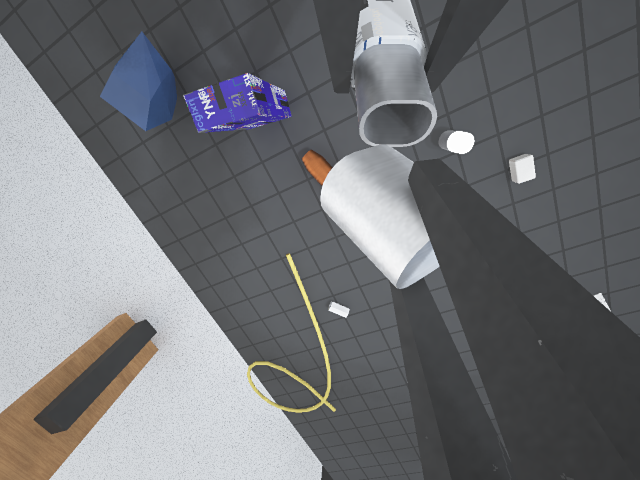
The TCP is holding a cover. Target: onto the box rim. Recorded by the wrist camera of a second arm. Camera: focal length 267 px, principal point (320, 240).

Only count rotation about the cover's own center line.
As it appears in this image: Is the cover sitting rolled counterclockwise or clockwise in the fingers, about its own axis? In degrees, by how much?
clockwise, 9.3 deg
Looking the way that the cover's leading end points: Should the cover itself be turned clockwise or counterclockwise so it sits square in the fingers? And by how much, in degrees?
counterclockwise, 9.3 deg
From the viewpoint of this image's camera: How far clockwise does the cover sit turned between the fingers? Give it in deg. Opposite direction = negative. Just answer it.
9.3
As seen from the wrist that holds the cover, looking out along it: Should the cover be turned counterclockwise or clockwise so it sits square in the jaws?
counterclockwise
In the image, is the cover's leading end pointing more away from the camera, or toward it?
away
